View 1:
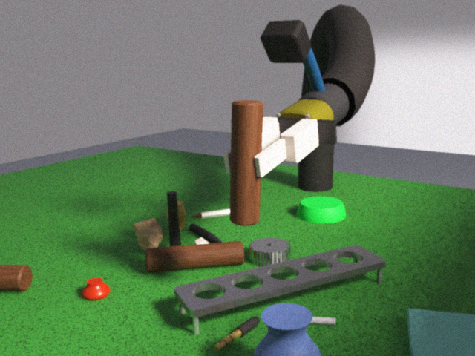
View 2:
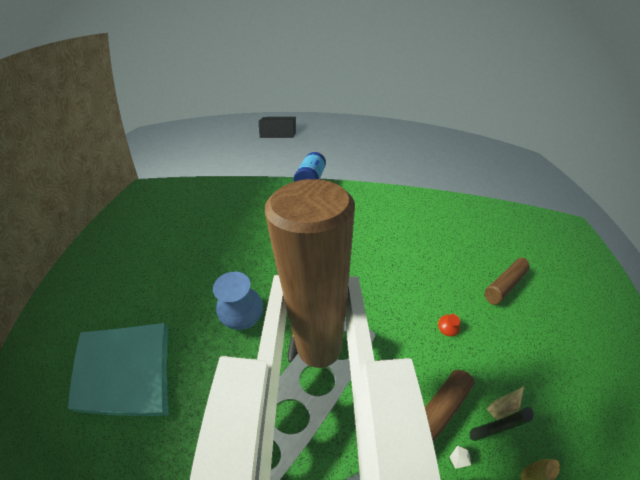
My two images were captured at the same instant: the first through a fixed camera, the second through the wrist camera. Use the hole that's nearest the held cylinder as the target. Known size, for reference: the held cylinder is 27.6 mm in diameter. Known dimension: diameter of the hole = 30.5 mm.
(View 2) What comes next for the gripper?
Tilt the held cylinder's top 3° to the right, pivoting on its tip. Move the held cylinder 1.7 mm nearer to the camera. Then push it straight in.

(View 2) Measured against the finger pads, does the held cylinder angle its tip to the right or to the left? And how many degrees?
3° right

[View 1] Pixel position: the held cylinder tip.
(244, 221)

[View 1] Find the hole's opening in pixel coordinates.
(247, 281)

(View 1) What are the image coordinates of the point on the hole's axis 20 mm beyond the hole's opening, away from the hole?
(247, 262)

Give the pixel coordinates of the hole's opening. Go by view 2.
(317, 379)

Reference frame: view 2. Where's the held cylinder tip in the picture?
(319, 348)

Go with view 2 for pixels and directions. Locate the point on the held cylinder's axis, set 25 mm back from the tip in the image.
(318, 331)

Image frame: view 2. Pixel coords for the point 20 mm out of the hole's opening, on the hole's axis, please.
(317, 371)

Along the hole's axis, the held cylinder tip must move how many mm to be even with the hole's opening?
61.3 mm

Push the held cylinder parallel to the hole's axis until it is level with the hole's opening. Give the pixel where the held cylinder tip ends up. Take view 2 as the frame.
(318, 377)

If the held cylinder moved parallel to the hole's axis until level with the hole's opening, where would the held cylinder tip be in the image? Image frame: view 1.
(246, 282)
